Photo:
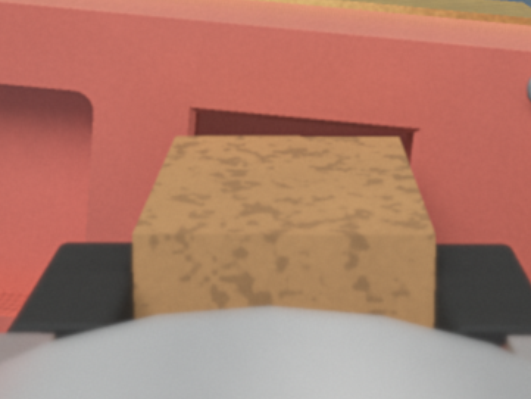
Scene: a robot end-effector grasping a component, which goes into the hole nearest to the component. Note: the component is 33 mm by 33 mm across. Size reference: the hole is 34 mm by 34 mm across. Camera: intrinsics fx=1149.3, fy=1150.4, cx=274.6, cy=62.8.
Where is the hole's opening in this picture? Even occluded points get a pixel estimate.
[294, 229]
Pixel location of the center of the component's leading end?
[287, 243]
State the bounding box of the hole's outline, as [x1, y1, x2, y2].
[178, 113, 414, 341]
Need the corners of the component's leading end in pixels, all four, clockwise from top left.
[175, 136], [398, 136], [395, 347], [179, 346]
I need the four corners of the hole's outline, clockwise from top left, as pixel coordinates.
[195, 113], [414, 134], [390, 341], [178, 321]
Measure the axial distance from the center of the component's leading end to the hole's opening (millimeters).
7.6
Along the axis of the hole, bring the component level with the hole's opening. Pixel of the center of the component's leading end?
[287, 227]
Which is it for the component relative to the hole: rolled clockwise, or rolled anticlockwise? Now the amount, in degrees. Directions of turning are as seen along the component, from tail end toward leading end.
5 degrees anticlockwise
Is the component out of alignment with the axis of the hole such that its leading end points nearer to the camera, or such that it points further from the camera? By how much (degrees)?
0 degrees
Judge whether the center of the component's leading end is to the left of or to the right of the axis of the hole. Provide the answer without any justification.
left
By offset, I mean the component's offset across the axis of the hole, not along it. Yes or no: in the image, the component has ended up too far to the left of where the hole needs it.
Yes
